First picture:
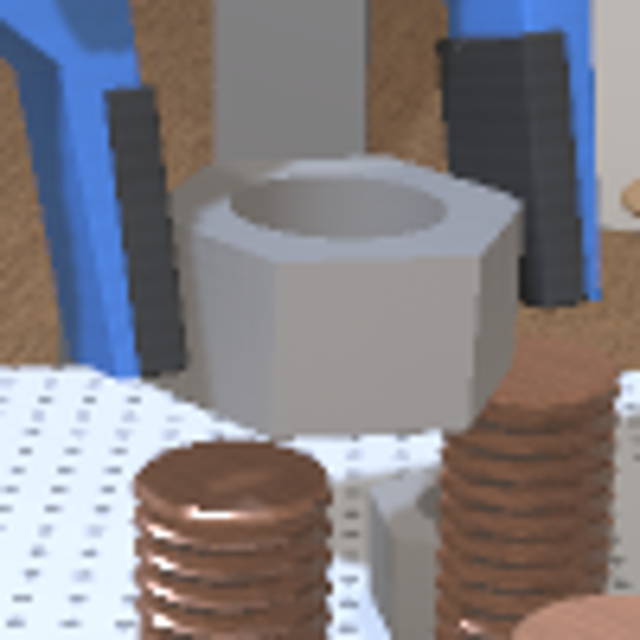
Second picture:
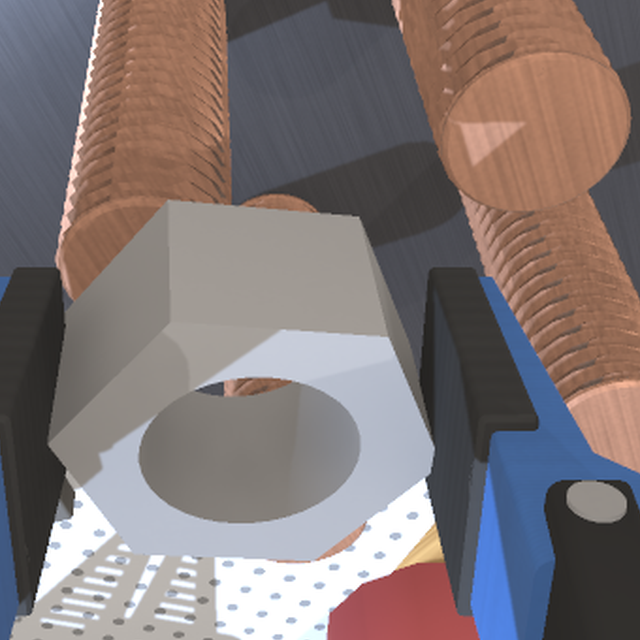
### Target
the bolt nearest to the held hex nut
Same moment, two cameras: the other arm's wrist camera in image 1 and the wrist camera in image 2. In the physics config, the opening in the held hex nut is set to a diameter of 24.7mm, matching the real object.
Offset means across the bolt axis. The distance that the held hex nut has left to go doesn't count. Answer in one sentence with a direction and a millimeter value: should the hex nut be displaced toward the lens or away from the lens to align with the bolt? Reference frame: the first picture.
It should be displaced 3.9 mm toward the lens.
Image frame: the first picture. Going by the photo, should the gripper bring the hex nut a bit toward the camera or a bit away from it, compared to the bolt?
A bit toward the camera, 3.9 mm.
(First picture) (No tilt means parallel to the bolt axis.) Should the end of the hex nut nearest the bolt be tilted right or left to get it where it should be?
right
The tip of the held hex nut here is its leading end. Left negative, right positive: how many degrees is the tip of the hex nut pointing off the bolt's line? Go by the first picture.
-2°
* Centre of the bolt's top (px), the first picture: (231, 474)
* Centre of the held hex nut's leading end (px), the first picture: (329, 374)
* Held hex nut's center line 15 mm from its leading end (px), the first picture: (335, 251)
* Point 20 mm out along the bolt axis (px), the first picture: (229, 312)
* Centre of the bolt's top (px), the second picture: (145, 271)
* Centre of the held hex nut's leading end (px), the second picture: (238, 328)
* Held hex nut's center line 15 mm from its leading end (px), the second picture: (246, 418)
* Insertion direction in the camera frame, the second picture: [-0.03, -0.63, 0.78]
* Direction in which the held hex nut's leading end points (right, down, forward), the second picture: [-0.07, -0.64, 0.76]
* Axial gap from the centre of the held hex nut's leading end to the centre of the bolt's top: 10.9 mm
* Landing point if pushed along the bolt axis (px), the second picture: (236, 273)
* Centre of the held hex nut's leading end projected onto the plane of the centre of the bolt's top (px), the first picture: (329, 460)
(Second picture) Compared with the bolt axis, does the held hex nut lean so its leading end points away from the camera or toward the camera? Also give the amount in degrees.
1° toward
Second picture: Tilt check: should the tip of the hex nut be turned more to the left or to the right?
right
